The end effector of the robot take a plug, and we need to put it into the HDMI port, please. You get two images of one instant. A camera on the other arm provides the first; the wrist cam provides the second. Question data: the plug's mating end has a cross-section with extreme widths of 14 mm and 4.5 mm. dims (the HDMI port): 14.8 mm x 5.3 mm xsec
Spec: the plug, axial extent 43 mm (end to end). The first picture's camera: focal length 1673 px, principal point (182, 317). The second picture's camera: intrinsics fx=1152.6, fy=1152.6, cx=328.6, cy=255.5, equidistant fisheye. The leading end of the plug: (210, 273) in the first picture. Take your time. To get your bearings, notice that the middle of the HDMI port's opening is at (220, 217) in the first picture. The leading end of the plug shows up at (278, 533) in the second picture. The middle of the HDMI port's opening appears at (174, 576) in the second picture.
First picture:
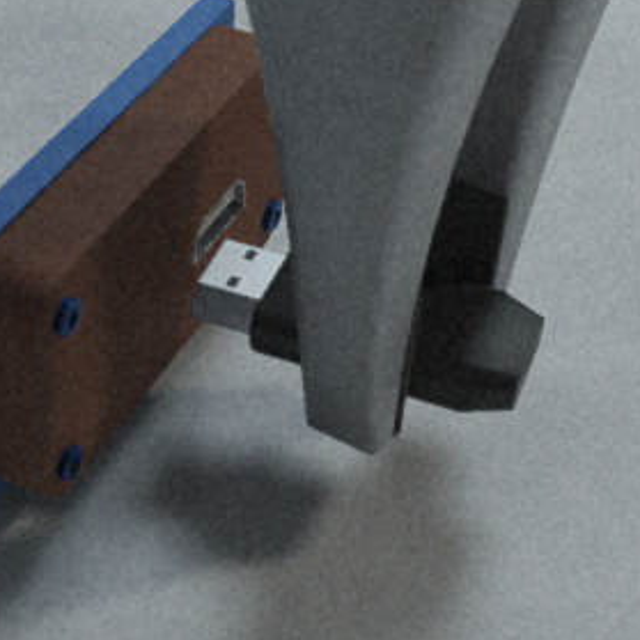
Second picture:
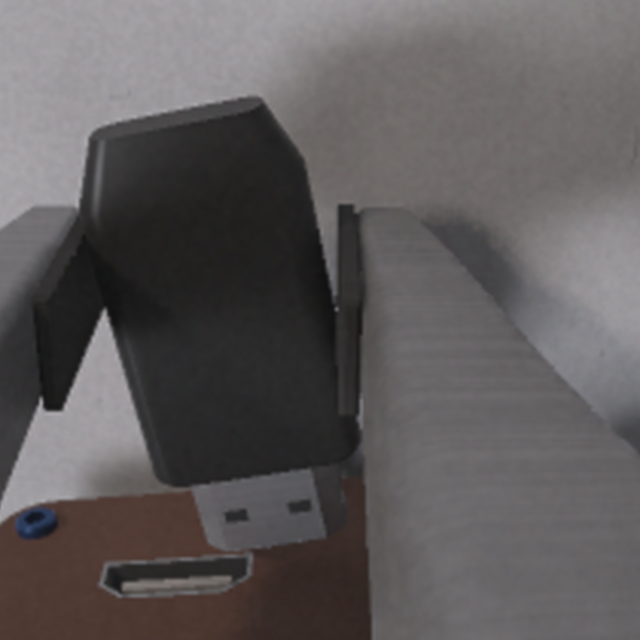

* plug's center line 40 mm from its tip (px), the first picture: (509, 358)
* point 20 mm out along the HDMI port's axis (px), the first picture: (356, 261)
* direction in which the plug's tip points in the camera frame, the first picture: [-0.92, -0.27, 0.28]
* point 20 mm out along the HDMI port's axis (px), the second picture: (138, 405)
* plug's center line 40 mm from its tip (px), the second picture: (181, 146)
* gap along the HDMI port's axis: 4.0 mm
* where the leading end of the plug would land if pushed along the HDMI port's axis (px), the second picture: (283, 565)
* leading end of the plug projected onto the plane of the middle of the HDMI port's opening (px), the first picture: (183, 263)

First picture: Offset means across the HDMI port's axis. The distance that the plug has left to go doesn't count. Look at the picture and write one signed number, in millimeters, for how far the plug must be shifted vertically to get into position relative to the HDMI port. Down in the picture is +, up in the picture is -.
-7.5 mm

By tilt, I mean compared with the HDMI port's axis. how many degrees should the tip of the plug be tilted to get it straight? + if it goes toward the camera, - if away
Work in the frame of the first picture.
-3.5°

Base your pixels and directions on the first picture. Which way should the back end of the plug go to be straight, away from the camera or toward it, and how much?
Toward the camera, 3.5 degrees.

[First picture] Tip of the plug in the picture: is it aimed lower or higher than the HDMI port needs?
lower

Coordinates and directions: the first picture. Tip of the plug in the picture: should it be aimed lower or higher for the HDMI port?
higher

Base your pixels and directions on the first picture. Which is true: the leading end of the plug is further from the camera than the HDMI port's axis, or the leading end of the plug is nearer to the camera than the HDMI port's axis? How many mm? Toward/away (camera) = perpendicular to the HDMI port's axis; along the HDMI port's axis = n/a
nearer, 8.1 mm

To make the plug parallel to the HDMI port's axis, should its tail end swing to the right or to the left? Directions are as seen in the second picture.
right

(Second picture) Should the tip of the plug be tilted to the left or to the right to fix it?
The tip should be tilted to the left.
